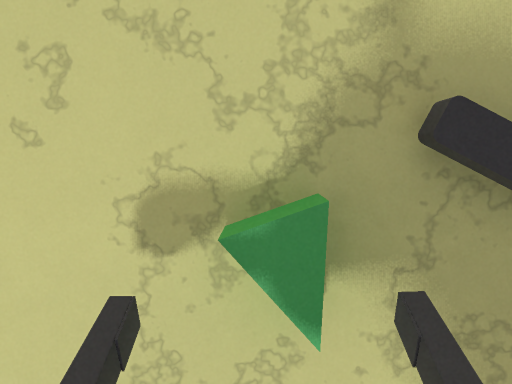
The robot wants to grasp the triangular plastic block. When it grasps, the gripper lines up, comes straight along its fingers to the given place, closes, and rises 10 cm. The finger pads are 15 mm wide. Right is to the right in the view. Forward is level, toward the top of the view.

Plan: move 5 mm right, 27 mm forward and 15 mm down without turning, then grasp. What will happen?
It's held firmly, and lifts cleanly.

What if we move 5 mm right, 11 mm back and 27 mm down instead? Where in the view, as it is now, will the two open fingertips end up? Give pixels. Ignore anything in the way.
(166, 312) and (387, 309)
